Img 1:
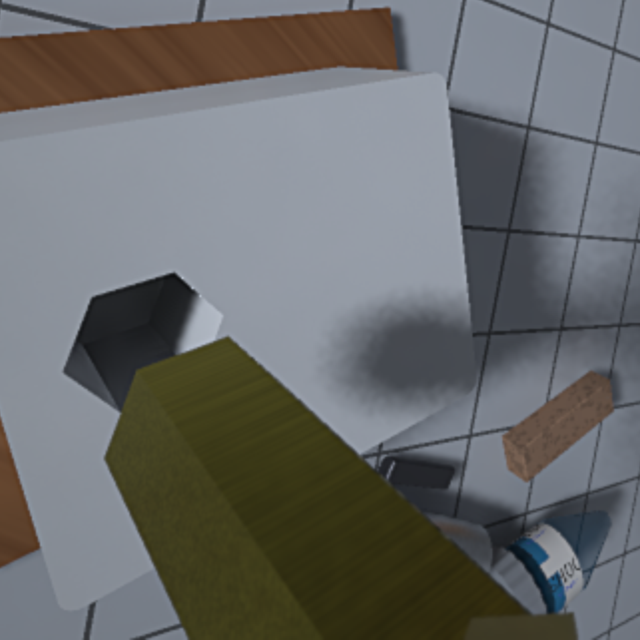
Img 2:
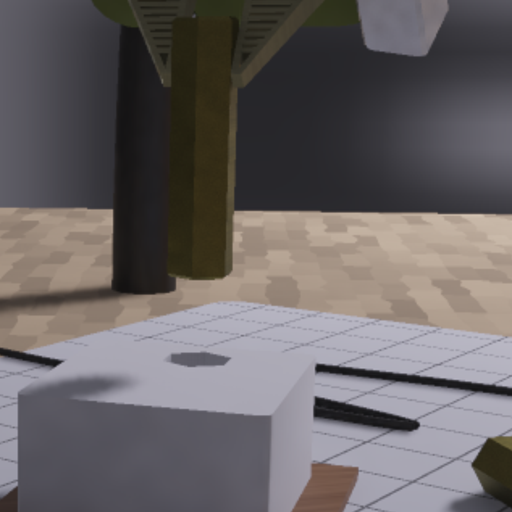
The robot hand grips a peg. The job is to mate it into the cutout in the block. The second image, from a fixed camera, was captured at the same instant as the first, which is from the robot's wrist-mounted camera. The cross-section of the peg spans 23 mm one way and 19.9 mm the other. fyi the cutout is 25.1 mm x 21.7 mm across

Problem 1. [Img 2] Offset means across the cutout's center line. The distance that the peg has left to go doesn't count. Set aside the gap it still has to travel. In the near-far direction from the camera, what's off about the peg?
It's too far from the camera.
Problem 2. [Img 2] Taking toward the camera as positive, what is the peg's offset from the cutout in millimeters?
-1 mm
